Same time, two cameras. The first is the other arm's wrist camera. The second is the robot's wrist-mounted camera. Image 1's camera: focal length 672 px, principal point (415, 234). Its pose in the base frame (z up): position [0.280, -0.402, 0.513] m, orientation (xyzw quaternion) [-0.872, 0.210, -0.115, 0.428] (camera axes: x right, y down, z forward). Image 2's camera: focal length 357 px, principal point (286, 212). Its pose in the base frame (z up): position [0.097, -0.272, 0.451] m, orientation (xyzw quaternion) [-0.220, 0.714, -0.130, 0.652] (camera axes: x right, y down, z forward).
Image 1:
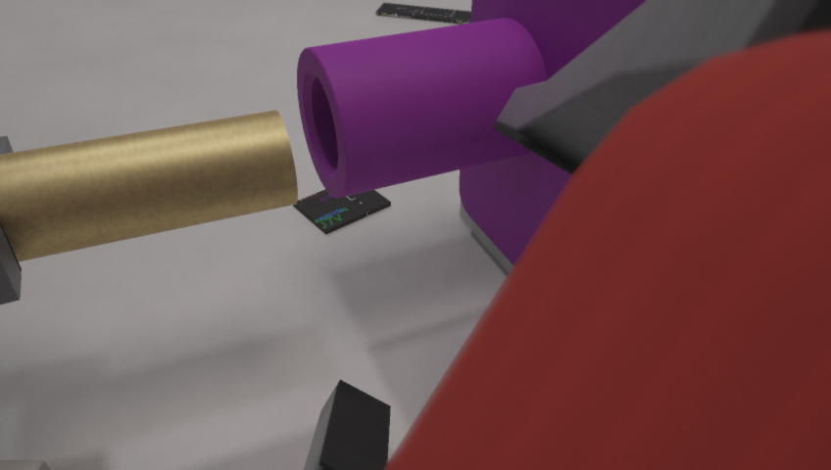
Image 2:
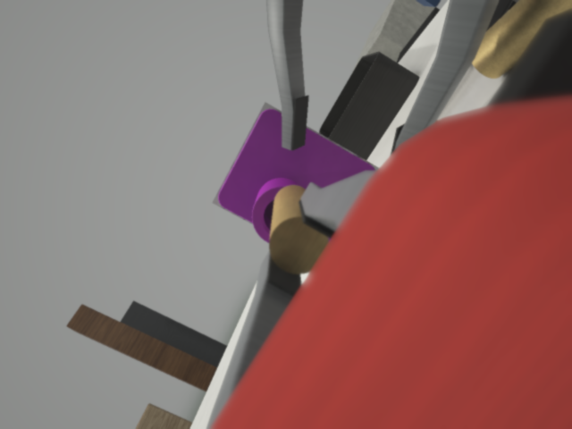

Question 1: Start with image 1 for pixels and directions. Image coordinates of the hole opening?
(319, 125)

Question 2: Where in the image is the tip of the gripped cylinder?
(285, 157)

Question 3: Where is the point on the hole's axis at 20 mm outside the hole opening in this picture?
(247, 138)

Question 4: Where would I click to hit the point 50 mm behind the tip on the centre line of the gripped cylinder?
(73, 196)

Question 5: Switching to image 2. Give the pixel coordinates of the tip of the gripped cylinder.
(293, 204)

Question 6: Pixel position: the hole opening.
(282, 216)

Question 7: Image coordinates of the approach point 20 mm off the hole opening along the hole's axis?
(283, 223)

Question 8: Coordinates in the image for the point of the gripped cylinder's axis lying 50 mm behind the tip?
(296, 224)

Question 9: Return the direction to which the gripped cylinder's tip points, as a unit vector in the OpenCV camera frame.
[-0.01, -0.22, 0.97]

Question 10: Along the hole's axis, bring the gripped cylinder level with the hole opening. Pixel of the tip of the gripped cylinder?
(292, 200)

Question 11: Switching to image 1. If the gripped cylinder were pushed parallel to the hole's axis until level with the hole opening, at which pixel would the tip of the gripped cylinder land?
(335, 147)

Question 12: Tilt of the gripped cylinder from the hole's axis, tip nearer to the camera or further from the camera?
Nearer

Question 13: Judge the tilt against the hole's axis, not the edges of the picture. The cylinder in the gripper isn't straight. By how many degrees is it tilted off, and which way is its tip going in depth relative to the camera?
2.1°, tip toward the camera

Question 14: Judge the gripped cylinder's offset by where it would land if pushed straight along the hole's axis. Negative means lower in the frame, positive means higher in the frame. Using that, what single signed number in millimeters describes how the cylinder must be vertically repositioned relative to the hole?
+6.7 mm

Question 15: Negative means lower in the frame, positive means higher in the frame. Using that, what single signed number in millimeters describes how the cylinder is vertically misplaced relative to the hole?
-6.7 mm

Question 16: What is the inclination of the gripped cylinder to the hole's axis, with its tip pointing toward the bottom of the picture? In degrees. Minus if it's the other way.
1.2

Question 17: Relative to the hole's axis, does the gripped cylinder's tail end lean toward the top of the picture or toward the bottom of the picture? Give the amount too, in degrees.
Up, 1.2°

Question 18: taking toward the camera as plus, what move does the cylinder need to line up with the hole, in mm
-11.0 mm

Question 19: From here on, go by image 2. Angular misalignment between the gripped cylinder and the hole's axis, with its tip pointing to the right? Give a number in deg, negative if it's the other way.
1.2

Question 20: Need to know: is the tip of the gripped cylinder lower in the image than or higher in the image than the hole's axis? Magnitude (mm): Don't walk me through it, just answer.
Higher, 11.1 mm

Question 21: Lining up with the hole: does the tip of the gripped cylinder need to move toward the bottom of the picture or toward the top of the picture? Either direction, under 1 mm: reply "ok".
Down
